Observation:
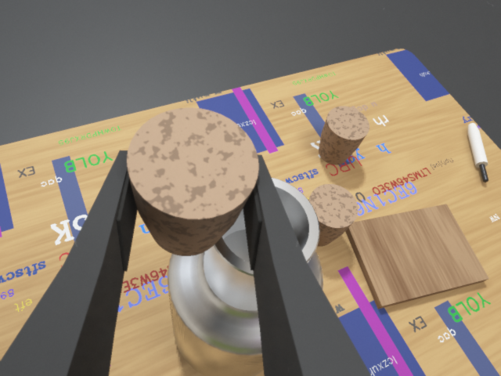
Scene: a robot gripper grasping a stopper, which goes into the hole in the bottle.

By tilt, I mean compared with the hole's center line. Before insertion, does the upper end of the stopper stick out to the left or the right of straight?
right

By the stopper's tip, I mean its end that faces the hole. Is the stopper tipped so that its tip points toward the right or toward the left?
Its tip points toward the left.

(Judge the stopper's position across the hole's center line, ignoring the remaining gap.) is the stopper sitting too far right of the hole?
no

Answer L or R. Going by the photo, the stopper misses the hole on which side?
L

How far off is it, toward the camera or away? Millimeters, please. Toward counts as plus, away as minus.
+5.6 mm

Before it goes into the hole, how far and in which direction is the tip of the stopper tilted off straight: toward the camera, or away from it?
2.5° away from the camera

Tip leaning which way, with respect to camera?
Away from the camera.
